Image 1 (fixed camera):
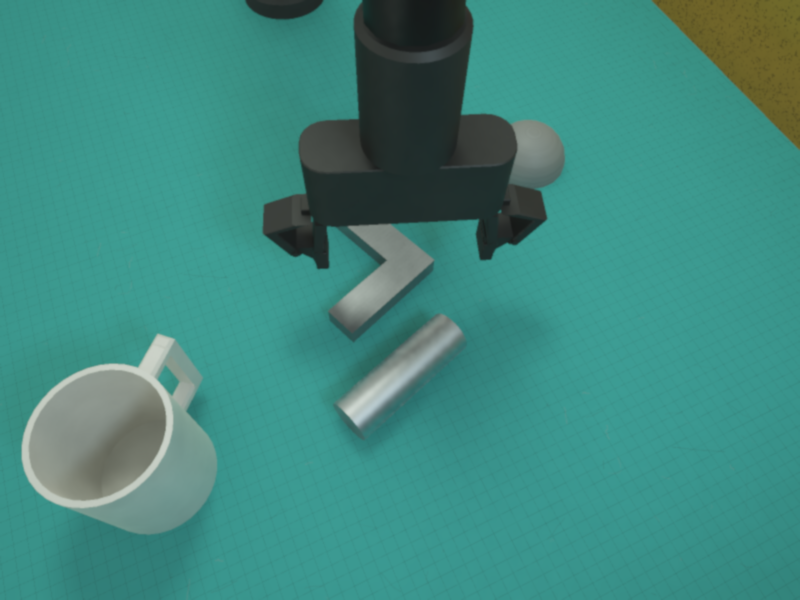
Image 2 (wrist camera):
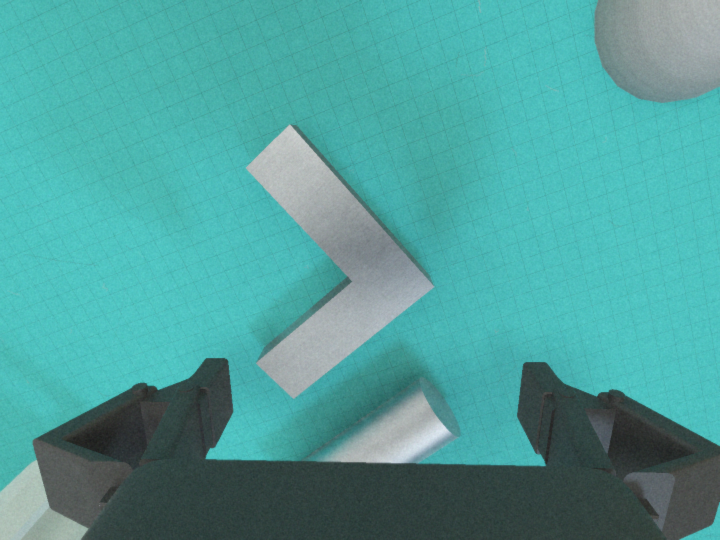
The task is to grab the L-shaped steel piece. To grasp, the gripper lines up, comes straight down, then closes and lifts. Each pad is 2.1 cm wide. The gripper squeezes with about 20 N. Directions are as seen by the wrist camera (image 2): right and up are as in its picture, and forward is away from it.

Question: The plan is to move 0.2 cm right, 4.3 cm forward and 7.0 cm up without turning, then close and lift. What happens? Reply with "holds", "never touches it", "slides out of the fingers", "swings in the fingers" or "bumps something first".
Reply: holds
